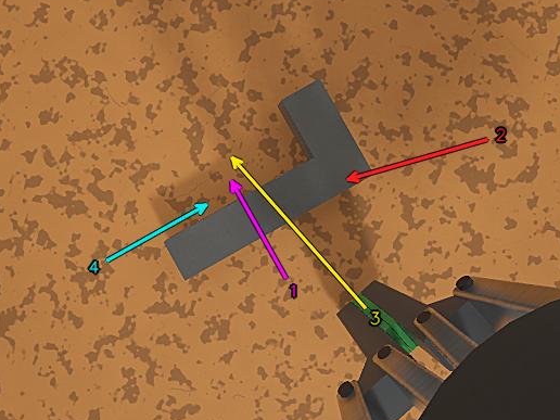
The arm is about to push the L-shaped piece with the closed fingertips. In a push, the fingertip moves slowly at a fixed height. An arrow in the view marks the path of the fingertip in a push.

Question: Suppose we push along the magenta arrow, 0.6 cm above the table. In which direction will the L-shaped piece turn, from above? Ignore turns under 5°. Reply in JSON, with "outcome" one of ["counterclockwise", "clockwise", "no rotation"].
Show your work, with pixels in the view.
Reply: The push goes from [285, 277] to [232, 182].
In the view, it goes mostly up.
The center of mass is at [278, 186].
The push's line passes left of the center of mass.
Pushing up, left of the center of mass, turns it clockwise.
Answer: {"outcome": "clockwise"}
